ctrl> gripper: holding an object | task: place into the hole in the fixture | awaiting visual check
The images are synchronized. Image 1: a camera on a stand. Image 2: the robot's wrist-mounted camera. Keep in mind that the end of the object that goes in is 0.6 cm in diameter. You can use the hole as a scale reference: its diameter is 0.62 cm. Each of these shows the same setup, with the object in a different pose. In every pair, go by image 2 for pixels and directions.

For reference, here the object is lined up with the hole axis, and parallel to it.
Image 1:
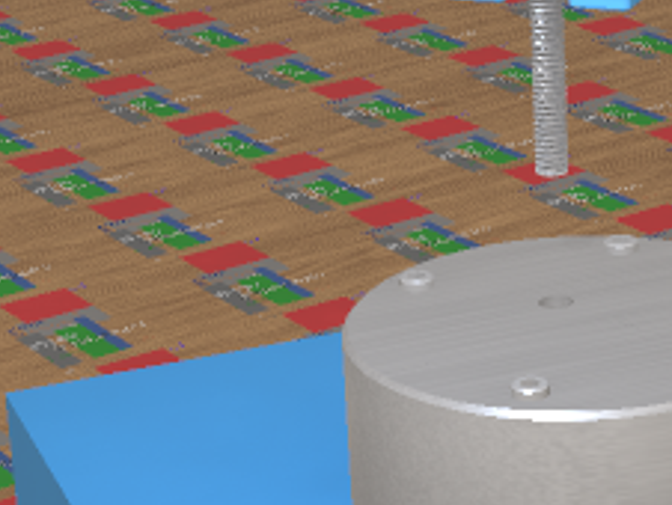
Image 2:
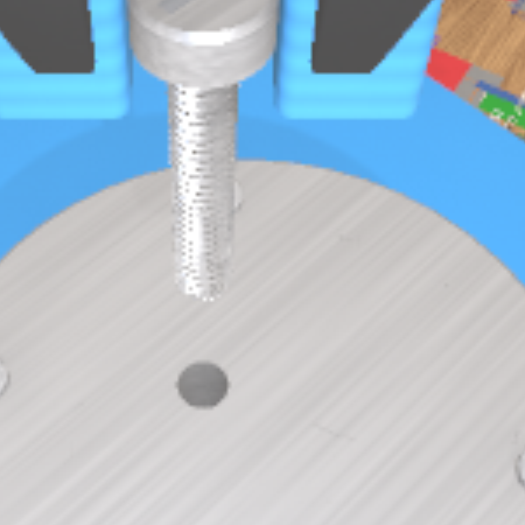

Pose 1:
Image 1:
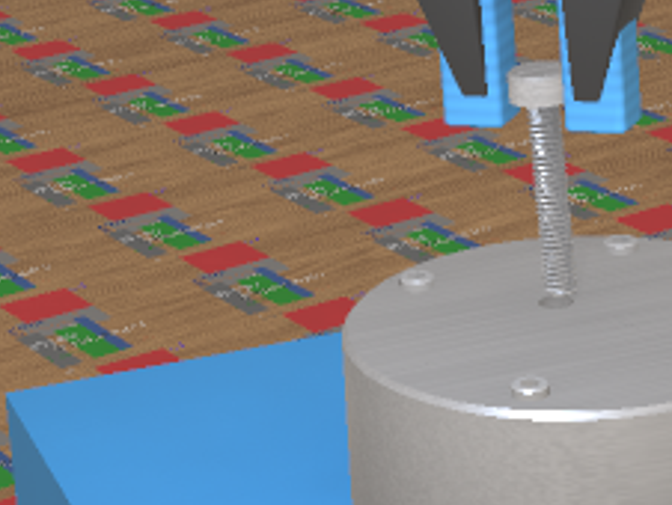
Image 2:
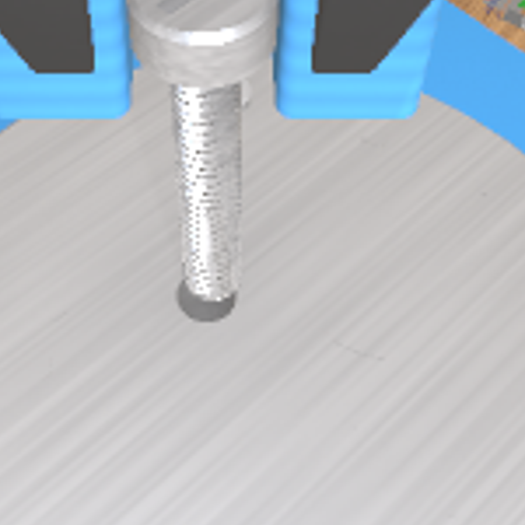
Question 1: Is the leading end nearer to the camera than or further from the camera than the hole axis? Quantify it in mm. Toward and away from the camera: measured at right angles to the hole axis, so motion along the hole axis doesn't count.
1.2 mm further
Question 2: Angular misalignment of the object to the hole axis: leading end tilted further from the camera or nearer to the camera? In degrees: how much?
0°
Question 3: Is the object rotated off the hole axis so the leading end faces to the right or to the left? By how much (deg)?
4° right

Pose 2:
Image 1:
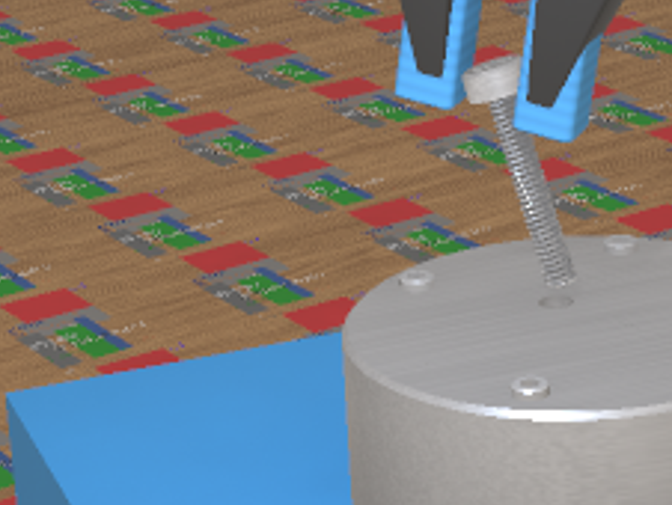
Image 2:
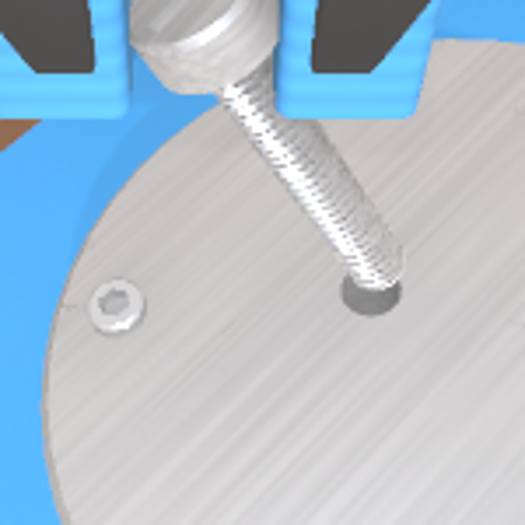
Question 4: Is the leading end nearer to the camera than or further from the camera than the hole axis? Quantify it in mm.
0.3 mm further
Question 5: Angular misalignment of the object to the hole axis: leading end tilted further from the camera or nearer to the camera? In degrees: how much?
1° nearer
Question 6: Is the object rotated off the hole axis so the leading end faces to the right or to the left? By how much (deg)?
17° right

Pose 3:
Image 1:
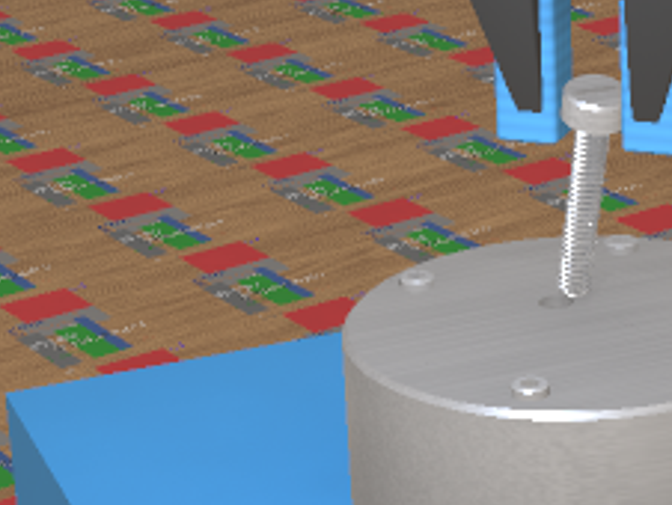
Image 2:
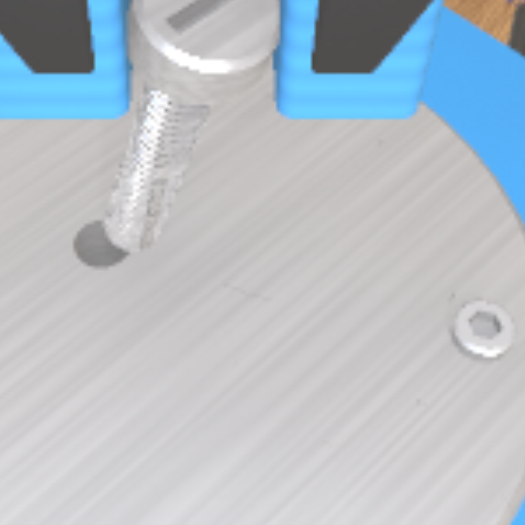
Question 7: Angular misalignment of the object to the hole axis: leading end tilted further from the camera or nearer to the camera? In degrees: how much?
12° further
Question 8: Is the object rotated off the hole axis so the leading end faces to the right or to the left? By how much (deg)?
10° left

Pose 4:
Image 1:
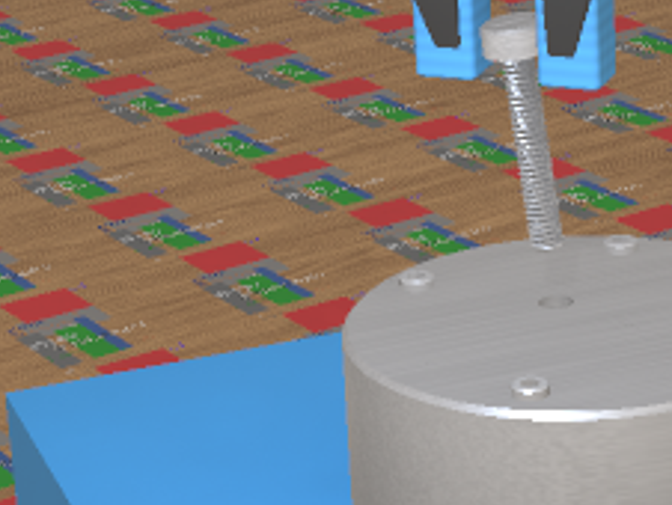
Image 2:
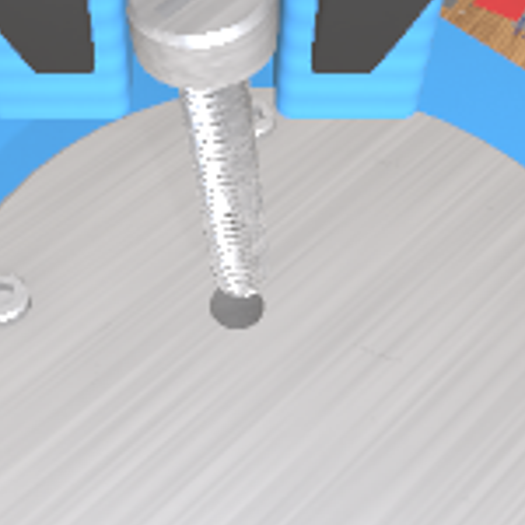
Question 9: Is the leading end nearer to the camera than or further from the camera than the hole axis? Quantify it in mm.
3.6 mm nearer
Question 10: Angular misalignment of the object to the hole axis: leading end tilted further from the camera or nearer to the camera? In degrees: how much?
3° further
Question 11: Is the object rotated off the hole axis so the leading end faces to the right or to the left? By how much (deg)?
6° right

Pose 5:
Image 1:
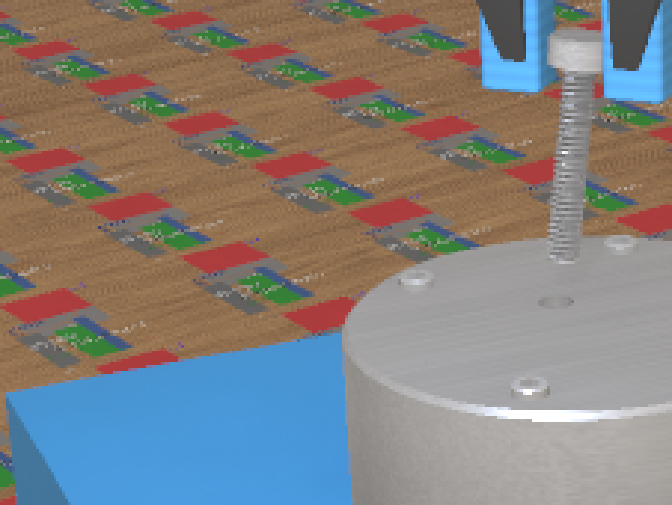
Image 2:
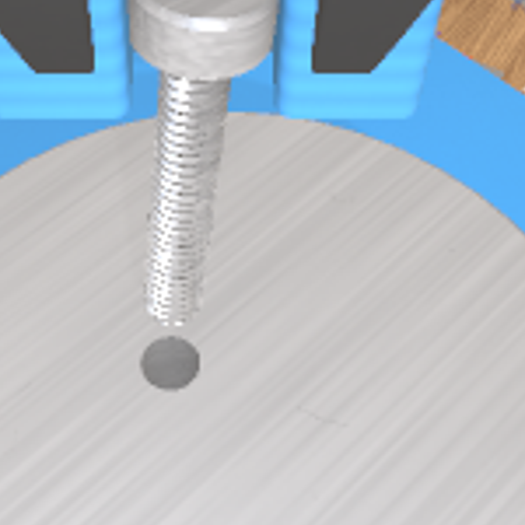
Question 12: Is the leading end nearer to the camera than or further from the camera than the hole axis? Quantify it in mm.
3.2 mm further
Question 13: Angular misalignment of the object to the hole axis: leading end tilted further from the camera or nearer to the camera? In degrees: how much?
5° nearer
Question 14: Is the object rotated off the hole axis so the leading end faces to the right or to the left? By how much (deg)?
5° left
